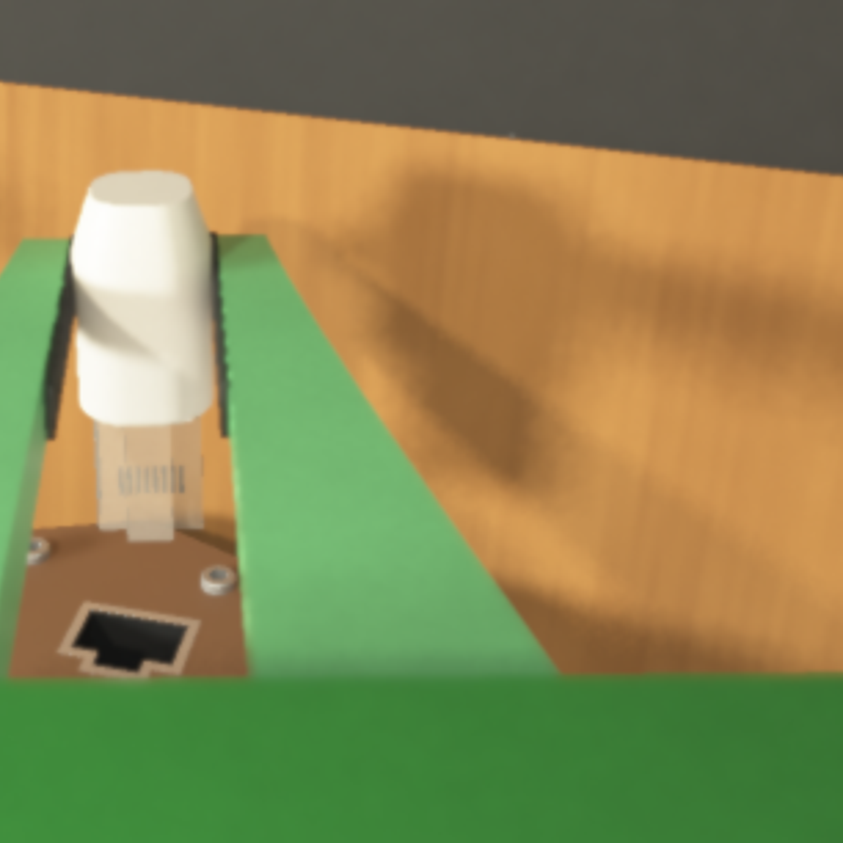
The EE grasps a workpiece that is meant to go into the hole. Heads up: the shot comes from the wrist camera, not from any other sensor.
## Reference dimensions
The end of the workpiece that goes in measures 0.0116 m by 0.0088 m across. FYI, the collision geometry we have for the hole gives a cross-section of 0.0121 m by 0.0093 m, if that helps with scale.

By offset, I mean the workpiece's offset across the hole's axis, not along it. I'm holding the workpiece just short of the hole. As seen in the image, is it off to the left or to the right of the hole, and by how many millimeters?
To the right, 2.9 mm
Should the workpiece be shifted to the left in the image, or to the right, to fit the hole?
It should be shifted to the left.
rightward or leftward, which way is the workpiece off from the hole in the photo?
rightward
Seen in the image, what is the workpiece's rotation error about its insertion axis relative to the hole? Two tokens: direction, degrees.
anticlockwise 15
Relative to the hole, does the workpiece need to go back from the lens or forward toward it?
Forward toward the lens, 1.0 mm.
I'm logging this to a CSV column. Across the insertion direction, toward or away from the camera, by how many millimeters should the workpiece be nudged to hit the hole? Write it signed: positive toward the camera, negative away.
1.0
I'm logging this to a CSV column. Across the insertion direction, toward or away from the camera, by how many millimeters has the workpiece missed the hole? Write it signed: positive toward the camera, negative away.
-1.0
